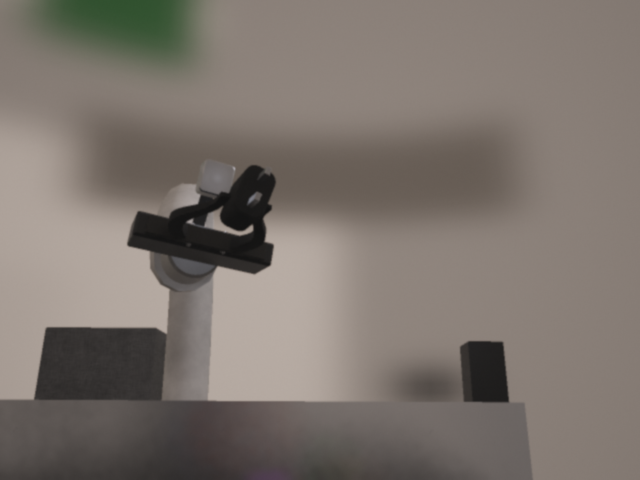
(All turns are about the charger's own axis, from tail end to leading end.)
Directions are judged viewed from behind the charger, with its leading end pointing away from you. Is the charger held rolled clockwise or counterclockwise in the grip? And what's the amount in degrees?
12 degrees counterclockwise

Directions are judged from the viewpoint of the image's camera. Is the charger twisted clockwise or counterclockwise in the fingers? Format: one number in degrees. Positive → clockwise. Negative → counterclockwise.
12
